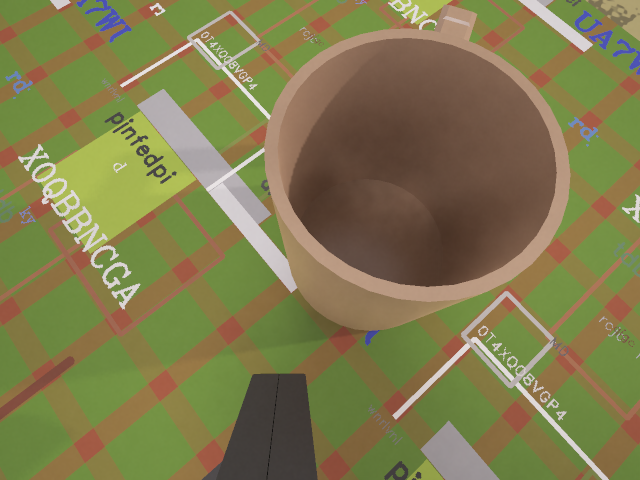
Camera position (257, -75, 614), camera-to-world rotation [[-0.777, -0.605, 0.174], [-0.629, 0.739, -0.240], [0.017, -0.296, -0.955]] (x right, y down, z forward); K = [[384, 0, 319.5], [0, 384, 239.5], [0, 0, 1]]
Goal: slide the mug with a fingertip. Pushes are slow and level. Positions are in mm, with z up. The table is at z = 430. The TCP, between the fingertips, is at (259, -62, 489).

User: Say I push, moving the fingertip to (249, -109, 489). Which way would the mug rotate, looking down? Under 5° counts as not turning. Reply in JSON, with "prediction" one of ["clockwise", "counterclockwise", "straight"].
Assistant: {"prediction": "counterclockwise"}

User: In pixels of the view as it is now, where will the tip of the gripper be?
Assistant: (396, 289)
